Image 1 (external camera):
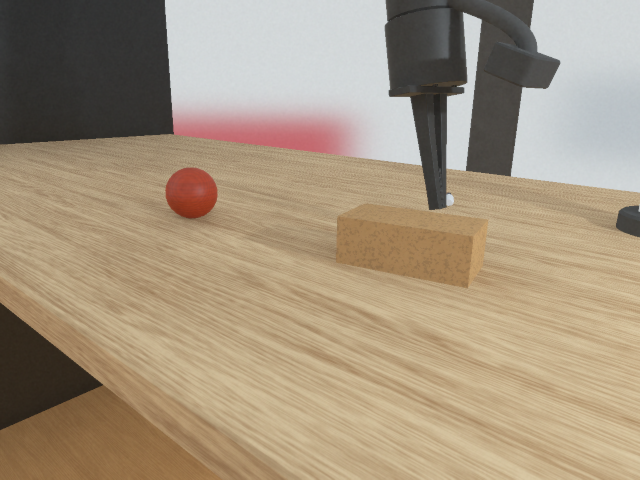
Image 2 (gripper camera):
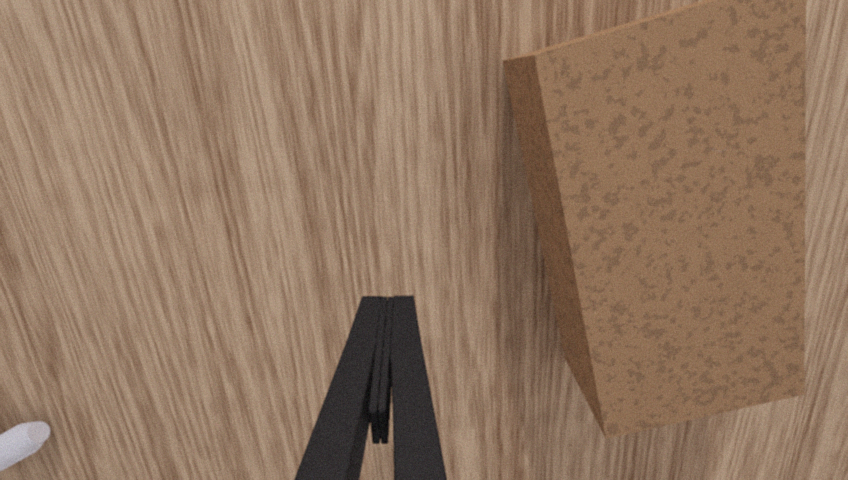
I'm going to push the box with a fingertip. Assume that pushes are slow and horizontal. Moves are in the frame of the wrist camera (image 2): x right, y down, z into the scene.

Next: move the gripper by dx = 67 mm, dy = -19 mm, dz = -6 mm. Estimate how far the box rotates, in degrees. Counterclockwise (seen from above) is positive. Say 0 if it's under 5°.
0

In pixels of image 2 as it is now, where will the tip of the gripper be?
(631, 246)

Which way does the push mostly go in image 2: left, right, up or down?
right

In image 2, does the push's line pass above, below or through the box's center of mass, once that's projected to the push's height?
Through it

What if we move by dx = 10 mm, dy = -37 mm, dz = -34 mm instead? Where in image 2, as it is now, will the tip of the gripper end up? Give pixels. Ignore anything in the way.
(425, 163)

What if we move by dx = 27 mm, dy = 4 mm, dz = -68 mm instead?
(546, 421)

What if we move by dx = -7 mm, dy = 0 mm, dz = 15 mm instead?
(370, 303)

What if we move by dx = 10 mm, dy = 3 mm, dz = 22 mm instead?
(422, 310)

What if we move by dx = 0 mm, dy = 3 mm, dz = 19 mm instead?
(393, 311)
